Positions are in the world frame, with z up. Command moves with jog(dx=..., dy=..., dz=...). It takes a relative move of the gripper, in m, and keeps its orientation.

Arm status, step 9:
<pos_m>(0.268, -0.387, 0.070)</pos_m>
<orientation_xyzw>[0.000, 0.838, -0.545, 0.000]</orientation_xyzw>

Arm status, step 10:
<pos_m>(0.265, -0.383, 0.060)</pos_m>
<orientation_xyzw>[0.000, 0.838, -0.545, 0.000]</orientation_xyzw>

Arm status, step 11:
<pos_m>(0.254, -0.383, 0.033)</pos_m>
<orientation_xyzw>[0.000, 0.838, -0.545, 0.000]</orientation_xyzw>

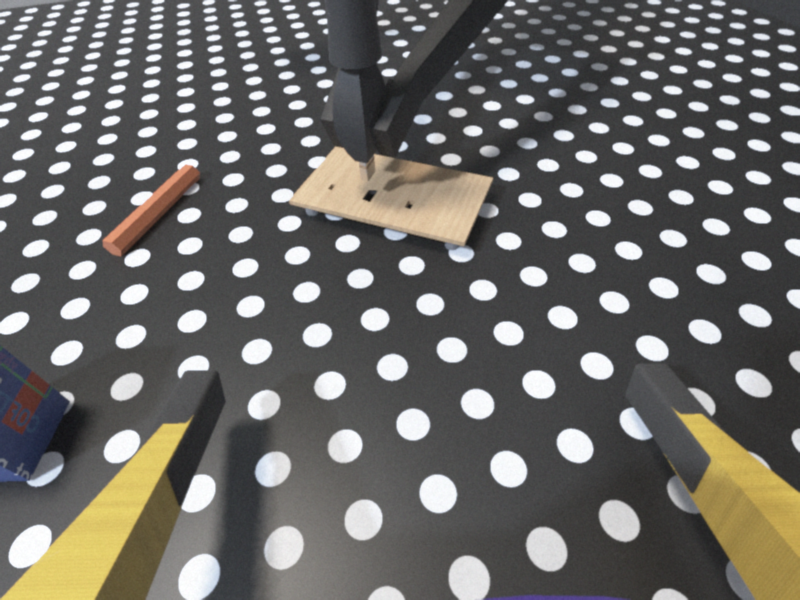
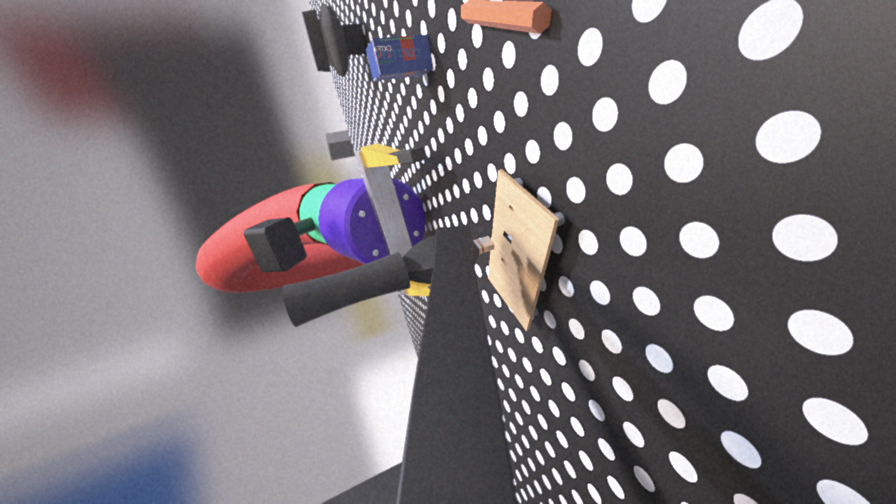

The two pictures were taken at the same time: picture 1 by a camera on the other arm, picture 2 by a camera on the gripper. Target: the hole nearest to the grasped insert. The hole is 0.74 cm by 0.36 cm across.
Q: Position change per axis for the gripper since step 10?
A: (-0.011, 0.000, -0.027)

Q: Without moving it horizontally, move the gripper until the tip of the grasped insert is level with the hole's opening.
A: jog(dx=0.000, dy=0.000, dz=-0.008)

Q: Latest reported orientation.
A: [0.000, 0.838, -0.545, 0.000]
